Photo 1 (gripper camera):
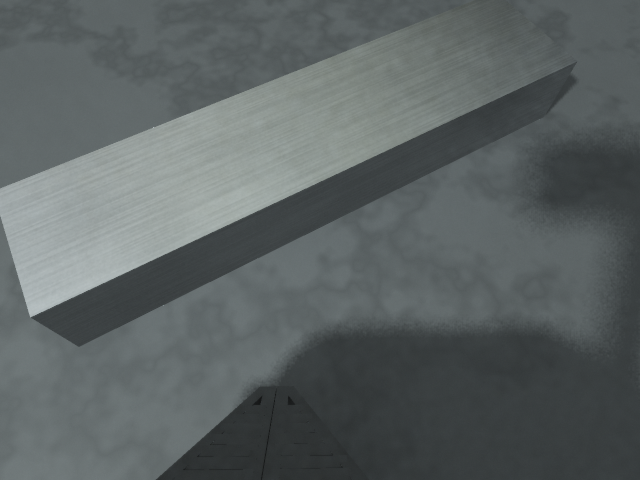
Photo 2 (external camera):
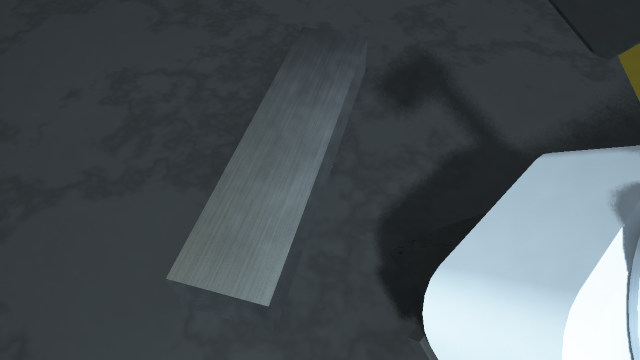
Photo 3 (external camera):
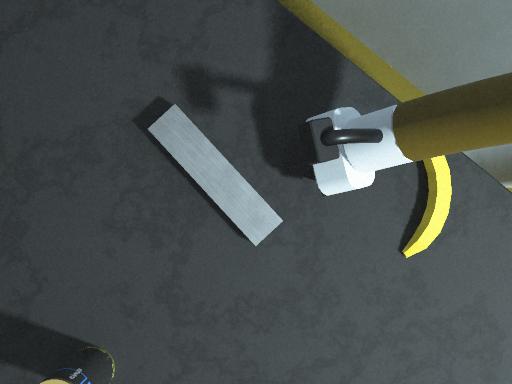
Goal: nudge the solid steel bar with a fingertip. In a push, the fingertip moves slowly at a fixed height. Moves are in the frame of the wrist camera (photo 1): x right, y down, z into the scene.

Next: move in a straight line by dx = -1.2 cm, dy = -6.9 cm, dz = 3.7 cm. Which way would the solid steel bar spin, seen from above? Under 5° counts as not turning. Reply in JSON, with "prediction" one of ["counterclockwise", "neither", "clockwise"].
{"prediction": "clockwise"}
